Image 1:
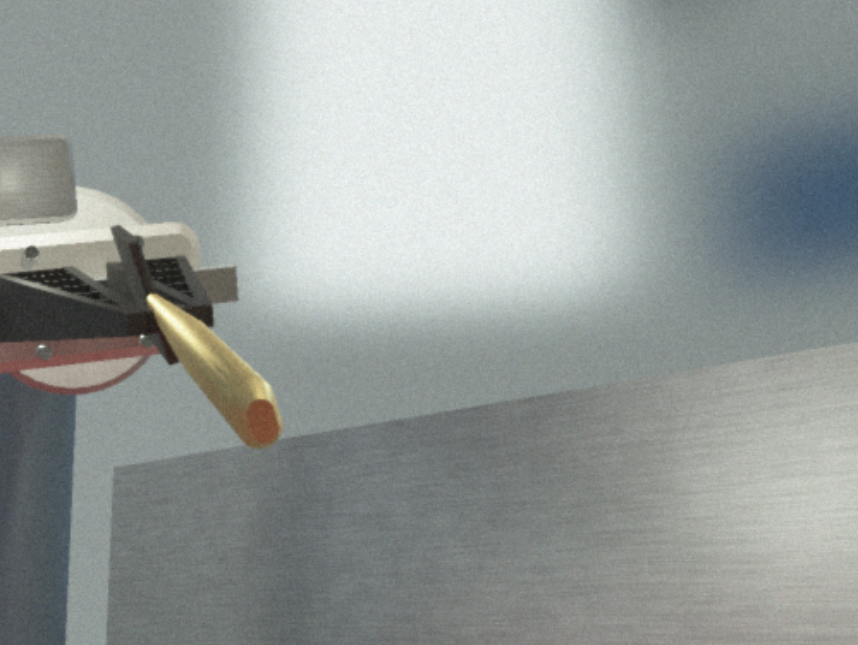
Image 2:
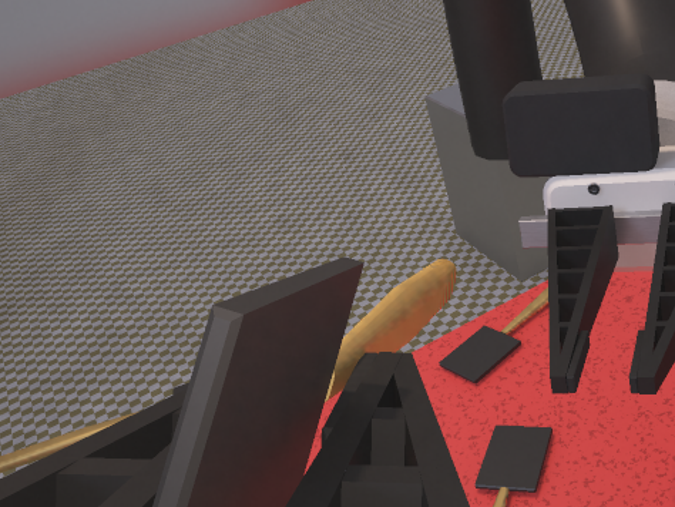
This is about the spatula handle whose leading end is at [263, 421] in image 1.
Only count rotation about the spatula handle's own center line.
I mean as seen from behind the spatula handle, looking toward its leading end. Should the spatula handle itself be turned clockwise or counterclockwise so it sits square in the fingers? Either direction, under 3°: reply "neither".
Counterclockwise
